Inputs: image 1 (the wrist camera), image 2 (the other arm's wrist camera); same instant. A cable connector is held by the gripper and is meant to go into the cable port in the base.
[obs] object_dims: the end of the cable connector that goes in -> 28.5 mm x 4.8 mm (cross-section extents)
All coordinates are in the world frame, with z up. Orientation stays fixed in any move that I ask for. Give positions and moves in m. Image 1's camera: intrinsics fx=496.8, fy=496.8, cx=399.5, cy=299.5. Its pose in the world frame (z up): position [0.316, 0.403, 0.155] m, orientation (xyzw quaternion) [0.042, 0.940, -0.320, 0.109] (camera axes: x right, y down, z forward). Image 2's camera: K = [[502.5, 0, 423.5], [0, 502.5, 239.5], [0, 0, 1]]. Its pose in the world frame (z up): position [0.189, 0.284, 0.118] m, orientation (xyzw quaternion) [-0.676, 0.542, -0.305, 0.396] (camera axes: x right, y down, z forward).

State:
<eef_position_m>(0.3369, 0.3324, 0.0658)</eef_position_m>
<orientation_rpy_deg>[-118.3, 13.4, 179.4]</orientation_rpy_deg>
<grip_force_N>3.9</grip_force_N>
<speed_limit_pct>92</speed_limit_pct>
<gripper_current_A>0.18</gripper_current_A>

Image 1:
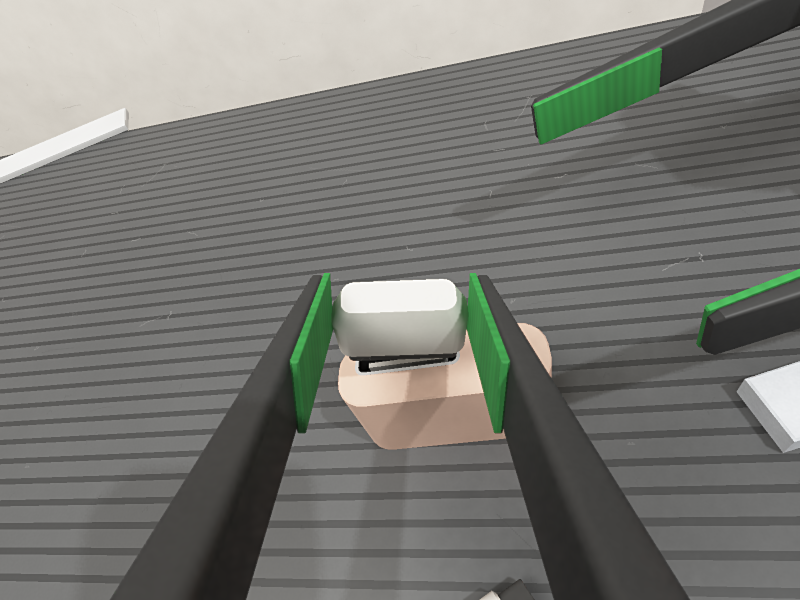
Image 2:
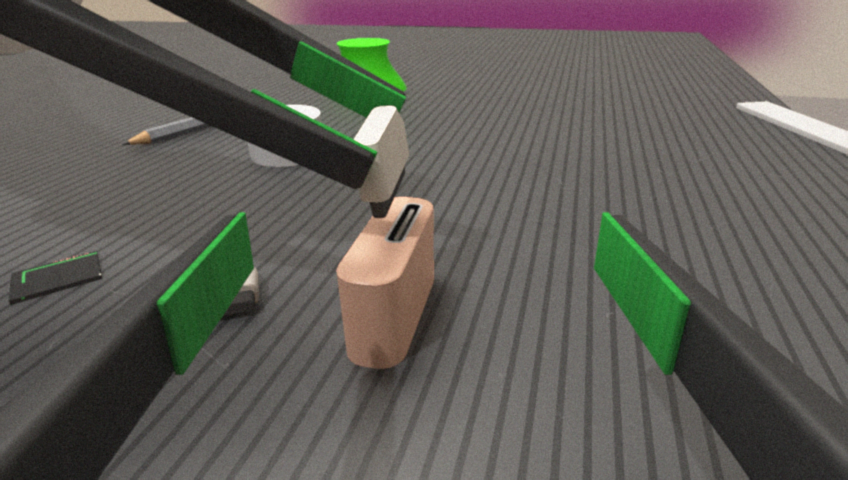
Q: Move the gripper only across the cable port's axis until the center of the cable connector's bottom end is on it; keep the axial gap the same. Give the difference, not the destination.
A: (0.0015, -0.0044, 0.0000)
